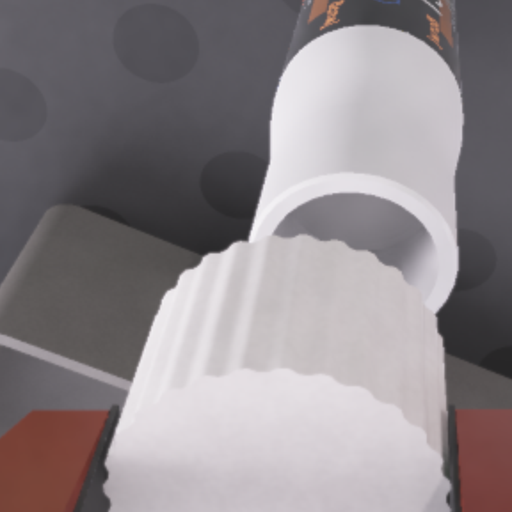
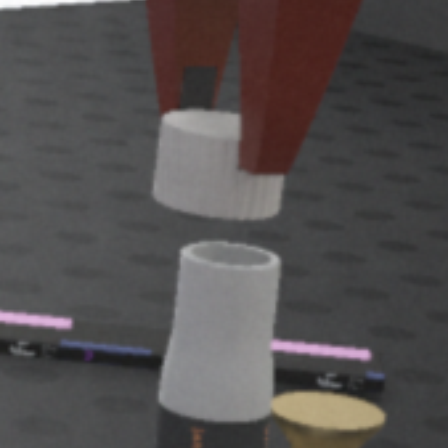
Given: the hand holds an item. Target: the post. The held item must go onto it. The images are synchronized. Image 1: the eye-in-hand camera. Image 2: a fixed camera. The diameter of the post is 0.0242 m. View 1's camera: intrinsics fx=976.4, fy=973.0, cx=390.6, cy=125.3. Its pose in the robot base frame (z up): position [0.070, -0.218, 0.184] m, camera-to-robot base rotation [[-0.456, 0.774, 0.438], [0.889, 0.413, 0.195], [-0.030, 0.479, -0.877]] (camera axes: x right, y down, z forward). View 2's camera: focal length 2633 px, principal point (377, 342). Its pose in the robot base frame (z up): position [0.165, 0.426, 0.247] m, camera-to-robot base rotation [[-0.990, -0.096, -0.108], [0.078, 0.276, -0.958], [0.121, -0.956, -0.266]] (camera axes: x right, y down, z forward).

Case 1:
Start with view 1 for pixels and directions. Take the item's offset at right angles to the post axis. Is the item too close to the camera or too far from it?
Too far

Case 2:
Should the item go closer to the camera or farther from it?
Closer

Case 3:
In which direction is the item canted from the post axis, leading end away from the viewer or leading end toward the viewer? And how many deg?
Away, 1 degree

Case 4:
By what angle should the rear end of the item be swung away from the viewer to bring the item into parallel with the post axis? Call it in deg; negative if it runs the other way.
+1

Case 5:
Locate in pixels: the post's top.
(352, 264)

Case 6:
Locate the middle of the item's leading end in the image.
(298, 354)

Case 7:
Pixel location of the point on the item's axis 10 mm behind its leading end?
(288, 424)

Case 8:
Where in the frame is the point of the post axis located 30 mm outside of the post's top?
(330, 470)

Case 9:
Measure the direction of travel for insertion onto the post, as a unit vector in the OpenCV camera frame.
[0.03, -0.48, 0.88]

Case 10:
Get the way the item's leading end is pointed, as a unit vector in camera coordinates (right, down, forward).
[0.01, -0.47, 0.88]

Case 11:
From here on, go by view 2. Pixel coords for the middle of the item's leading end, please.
(215, 202)

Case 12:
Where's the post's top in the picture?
(231, 254)

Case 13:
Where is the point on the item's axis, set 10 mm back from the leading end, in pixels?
(221, 162)

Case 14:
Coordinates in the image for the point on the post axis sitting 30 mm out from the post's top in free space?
(244, 133)

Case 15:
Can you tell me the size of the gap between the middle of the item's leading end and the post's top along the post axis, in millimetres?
11.9 mm

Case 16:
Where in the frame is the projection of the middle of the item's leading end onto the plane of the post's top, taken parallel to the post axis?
(210, 249)

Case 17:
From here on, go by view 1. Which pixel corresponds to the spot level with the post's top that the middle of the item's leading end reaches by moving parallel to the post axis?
(309, 284)

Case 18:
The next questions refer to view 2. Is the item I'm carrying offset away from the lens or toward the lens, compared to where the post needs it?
It's offset away from the lens.

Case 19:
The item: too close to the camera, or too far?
Too far
